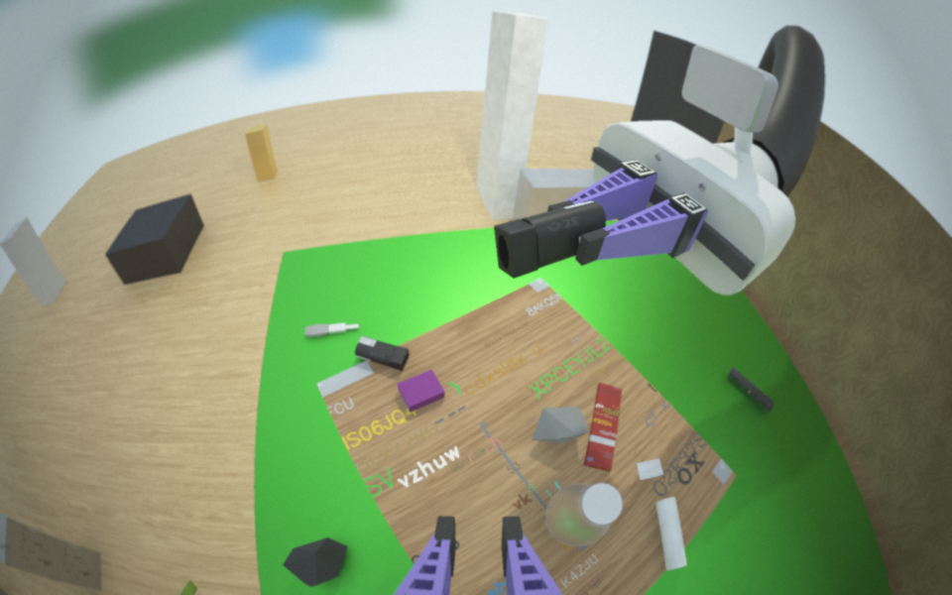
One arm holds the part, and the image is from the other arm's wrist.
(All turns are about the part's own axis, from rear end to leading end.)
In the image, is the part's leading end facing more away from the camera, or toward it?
toward
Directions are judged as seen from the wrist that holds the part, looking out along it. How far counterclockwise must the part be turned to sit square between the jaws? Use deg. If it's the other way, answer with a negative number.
20
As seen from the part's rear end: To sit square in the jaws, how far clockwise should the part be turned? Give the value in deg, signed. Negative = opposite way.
-20
